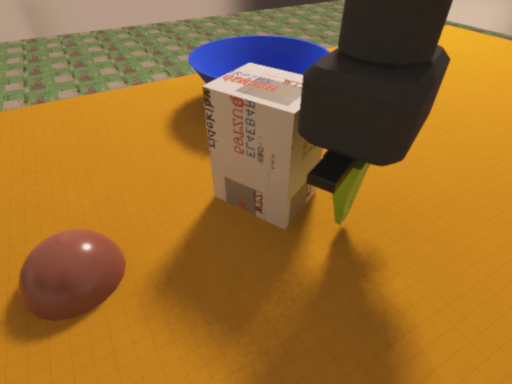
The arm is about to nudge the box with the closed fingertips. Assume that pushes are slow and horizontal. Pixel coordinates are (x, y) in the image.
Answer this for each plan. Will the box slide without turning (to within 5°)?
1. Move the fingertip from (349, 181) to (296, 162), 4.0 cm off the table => Yes.
